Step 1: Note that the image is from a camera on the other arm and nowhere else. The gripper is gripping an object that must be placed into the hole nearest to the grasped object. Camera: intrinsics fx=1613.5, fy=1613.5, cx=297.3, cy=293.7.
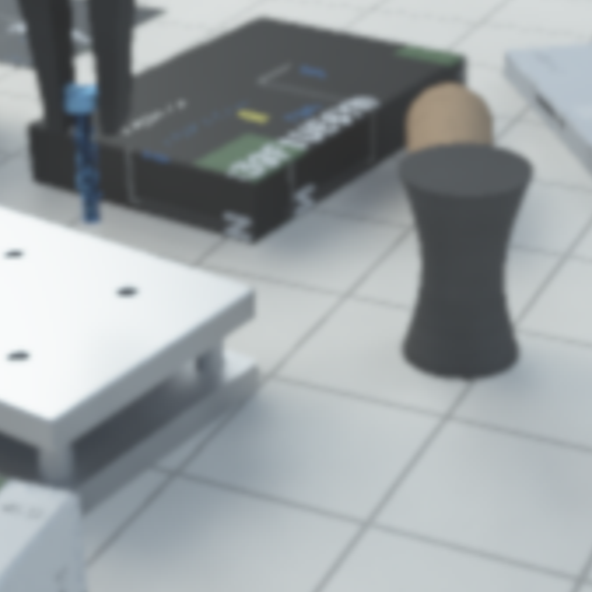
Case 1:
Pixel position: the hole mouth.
(127, 291)
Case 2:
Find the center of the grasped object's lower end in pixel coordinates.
(92, 221)
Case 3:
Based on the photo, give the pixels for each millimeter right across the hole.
6.5
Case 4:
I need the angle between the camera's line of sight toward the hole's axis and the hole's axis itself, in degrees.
62.8°
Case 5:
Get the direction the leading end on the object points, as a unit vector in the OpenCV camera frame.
[0.02, 0.89, 0.46]
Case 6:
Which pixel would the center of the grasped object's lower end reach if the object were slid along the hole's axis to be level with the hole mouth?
(97, 287)
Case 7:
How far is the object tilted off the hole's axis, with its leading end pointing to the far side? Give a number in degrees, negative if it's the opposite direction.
-0.1
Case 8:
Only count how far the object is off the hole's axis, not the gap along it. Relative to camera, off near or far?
Far
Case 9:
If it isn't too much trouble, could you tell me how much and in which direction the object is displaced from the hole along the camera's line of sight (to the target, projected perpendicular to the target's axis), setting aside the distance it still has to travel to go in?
2.1 mm away from the camera
